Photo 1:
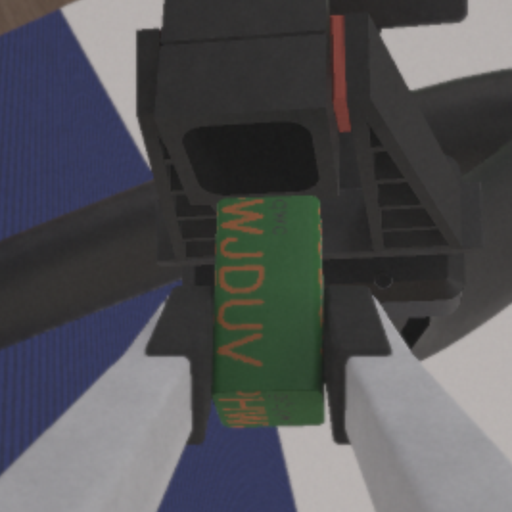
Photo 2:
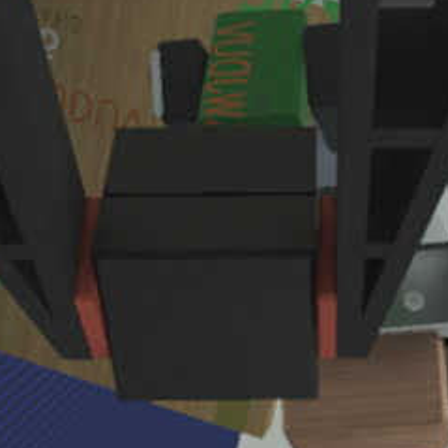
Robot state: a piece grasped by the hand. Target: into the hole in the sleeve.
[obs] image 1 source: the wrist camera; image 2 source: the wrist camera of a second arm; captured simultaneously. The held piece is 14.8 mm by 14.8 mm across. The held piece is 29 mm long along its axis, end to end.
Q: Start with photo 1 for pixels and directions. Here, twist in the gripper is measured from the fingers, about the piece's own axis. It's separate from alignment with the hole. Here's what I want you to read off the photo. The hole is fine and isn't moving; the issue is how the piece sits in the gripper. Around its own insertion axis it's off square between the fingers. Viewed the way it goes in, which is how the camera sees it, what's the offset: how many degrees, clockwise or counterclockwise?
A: 4 degrees counterclockwise
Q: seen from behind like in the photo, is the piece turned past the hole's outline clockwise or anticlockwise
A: clockwise
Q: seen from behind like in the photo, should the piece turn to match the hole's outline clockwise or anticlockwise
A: anticlockwise
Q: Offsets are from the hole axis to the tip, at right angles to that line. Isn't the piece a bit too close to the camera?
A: Yes
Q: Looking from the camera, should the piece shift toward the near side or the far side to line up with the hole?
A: Far side
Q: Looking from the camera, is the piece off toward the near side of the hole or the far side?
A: Near side
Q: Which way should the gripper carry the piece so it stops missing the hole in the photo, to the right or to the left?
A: It should carry it to the left.
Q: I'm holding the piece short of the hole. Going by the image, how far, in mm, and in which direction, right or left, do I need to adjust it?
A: 3 mm, left
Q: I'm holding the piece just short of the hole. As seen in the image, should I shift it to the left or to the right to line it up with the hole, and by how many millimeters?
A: To the left, 3 mm
